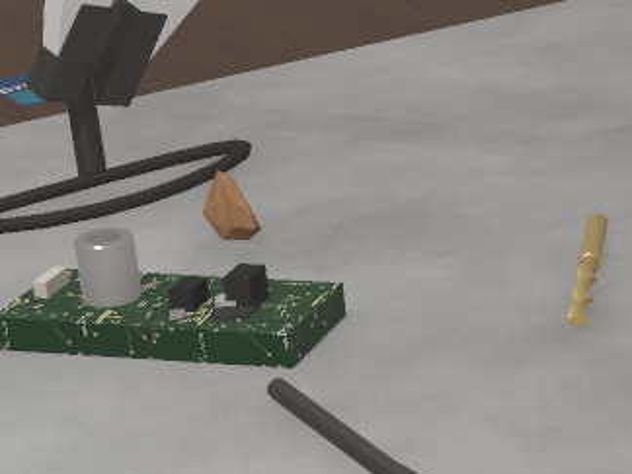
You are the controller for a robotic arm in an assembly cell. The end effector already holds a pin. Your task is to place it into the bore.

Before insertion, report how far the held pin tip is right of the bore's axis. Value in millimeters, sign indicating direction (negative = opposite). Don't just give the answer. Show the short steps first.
Bottom at (93, 176), bore at (103, 237)
Gap along the axis ≈ 14.1 mm
Pushed straight in, it lands at (101, 233)
Its miss has a component of 1.5 px left
Scale that way ≈ 4.36 px/mm
Offset = 1.5 / 4.36 = 0.3 mm
Answer: -0.3

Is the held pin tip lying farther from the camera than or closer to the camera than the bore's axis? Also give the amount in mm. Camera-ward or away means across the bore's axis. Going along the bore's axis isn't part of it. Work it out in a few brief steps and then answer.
Bottom at (93, 176), bore at (103, 237)
Gap along the axis ≈ 14.1 mm
Pushed straight in, it lands at (101, 233)
Its miss has a component of 3.6 px farther from the camera
Scale that way ≈ 1.37 px/mm
Offset = 3.6 / 1.37 = 2.6 mm
Answer: Farther, 2.6 mm

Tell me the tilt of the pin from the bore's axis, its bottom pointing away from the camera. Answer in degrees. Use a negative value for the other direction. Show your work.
If it were straight, the pin would be seen about 73° from end-on
It's seen about 101° from end-on
Its rear end leans 101 - 73 = 28° farther from the camera, so its bottom points closer to the camera
Answer: -28
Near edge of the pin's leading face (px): (92, 174)
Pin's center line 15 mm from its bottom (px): (83, 113)
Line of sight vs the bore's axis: 71°
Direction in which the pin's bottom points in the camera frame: [0.17, 0.98, -0.08]
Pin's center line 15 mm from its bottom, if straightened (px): (84, 114)
